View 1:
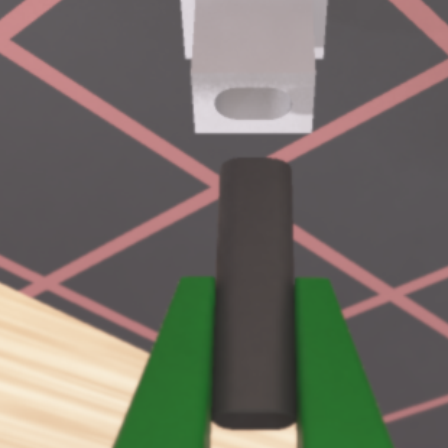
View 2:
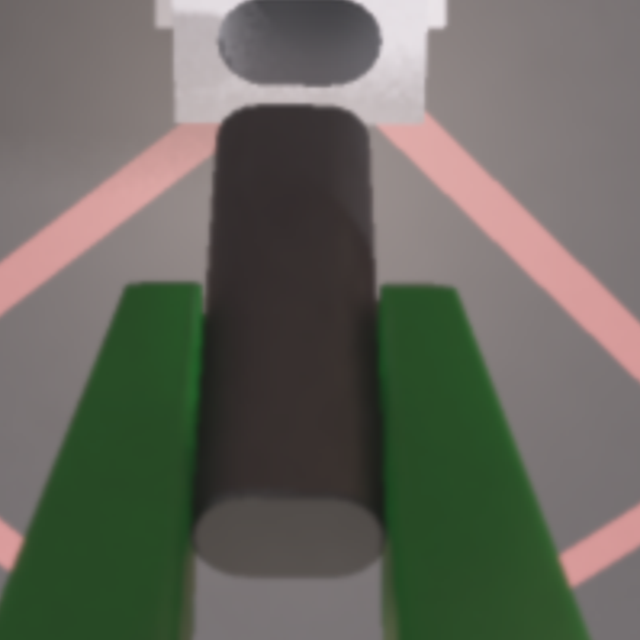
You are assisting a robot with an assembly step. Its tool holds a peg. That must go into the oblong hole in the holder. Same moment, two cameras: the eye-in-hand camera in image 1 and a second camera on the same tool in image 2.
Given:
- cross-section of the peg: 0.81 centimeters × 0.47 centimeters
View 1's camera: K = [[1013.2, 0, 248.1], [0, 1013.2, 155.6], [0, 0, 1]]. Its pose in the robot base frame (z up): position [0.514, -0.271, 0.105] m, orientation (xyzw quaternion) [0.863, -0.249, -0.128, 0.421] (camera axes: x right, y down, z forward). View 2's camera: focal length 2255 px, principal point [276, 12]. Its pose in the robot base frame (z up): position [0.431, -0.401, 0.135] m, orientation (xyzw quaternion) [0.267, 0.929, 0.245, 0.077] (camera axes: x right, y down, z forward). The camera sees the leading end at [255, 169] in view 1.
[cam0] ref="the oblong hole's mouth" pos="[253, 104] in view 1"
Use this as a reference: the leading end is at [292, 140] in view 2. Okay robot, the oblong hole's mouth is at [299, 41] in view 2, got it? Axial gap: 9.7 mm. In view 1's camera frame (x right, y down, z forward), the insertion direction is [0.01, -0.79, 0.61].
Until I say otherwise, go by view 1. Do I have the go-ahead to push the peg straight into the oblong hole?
Yes. It's lined up and straight, so push it straight in.

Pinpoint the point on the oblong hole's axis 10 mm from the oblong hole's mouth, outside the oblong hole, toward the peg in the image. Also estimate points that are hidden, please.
[252, 172]

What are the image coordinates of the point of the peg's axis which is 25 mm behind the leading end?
[254, 377]

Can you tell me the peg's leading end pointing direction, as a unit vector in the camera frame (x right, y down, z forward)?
[0.01, -0.79, 0.61]

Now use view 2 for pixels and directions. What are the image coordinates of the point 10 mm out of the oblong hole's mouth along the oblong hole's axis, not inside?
[299, 139]

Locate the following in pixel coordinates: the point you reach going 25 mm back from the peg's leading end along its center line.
[289, 464]

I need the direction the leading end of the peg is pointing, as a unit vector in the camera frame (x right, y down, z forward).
[0.01, -0.50, 0.87]

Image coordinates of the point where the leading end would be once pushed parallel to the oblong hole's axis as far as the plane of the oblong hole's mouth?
[293, 44]

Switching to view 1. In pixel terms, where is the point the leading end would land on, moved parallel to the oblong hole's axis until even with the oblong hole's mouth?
[256, 103]

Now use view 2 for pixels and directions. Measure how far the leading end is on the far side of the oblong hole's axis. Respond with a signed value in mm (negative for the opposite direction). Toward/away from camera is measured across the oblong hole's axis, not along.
0.2

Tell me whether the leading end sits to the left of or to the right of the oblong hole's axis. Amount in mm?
Left, 0.3 mm

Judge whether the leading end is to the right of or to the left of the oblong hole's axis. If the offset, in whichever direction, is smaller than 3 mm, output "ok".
ok
